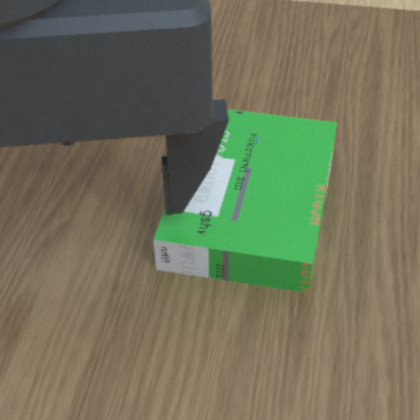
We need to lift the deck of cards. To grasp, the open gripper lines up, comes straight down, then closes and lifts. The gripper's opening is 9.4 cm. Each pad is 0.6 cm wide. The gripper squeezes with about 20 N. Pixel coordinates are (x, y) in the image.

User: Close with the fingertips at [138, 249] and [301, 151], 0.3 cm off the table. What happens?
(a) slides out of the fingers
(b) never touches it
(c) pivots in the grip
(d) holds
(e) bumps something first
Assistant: e
